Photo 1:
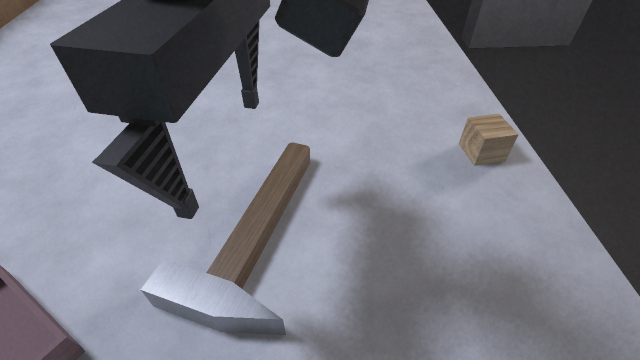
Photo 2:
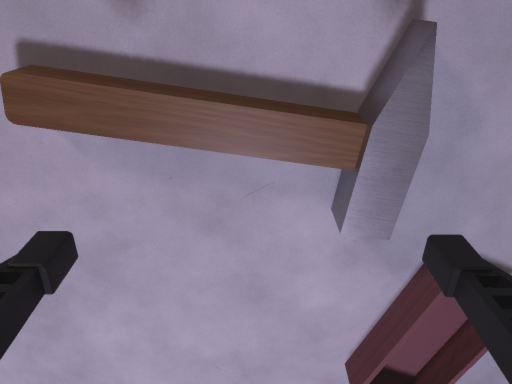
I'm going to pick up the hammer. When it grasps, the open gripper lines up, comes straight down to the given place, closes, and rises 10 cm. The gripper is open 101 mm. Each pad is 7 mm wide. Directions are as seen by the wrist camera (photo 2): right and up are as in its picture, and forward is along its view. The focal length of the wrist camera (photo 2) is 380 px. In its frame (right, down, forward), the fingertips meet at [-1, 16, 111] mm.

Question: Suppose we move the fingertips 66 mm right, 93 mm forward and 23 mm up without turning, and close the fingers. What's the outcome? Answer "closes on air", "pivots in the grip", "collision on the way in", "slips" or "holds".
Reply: holds

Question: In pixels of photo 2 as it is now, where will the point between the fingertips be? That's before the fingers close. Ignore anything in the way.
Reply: [376, 178]

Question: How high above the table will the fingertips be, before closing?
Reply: 13 mm

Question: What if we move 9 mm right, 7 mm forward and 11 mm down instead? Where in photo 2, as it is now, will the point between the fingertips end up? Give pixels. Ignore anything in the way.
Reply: [280, 278]

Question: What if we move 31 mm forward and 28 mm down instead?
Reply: [252, 310]

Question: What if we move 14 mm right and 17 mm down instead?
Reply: [297, 304]

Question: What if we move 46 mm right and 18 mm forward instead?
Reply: [387, 238]

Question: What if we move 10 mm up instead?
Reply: [251, 211]

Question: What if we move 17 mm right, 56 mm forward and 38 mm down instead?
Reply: [292, 316]
